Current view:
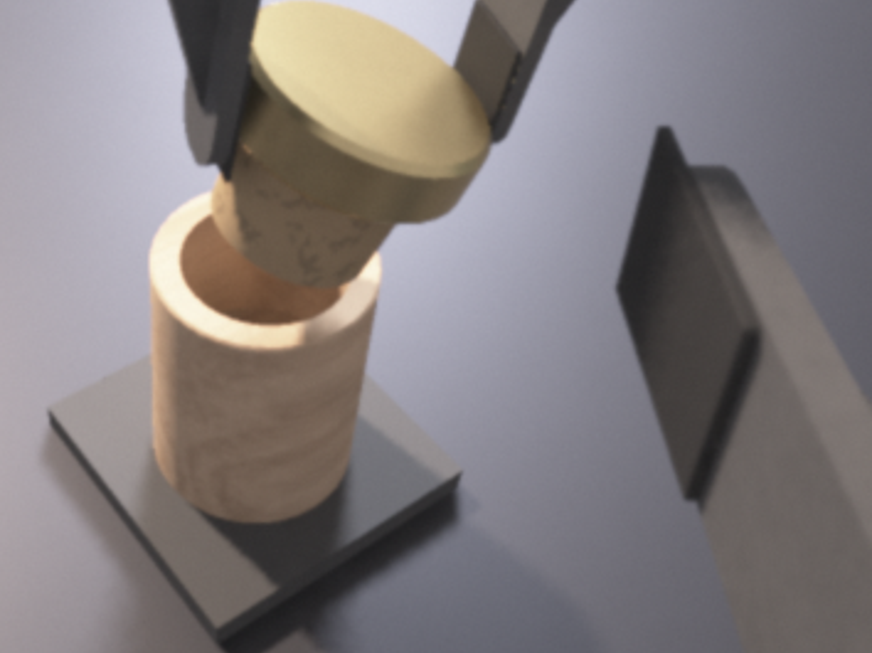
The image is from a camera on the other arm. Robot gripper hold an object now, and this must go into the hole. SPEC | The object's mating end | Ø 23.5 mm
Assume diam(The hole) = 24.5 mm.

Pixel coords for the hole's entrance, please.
[266, 260]

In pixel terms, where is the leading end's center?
[289, 226]

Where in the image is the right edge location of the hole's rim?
[353, 268]

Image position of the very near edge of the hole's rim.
[260, 325]

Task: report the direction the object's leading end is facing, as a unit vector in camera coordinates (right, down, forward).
[-0.38, 0.69, 0.61]

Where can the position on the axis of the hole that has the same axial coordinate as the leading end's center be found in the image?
[271, 197]

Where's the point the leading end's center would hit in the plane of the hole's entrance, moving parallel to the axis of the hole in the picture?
[283, 289]

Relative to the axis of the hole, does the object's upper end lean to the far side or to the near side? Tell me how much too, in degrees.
Far side, 6.9 degrees

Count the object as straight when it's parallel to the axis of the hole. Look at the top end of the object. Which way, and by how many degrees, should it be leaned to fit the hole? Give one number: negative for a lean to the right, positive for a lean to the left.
+19.5°

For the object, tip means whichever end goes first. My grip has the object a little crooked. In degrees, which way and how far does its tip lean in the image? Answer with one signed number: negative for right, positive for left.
19.5°

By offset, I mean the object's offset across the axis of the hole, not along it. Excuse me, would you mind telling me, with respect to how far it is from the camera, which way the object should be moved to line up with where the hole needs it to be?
Farther from the camera

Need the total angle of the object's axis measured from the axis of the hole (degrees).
20.7 degrees
